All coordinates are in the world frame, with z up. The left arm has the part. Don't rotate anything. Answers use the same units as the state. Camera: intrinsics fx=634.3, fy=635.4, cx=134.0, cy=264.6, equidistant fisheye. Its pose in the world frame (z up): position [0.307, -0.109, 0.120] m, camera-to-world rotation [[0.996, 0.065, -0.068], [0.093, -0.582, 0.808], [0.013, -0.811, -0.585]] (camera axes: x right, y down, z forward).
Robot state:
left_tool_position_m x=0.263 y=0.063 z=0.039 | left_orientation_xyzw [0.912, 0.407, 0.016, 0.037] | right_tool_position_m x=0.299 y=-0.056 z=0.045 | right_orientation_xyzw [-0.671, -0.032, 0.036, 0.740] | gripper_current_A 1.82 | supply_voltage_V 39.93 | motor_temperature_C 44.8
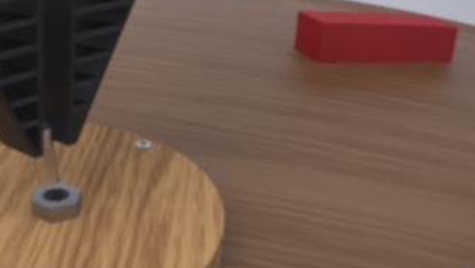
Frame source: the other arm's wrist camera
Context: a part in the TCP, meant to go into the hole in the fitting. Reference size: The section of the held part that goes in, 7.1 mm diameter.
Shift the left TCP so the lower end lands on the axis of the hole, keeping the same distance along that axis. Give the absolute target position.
x=0.265 y=0.061 z=0.039
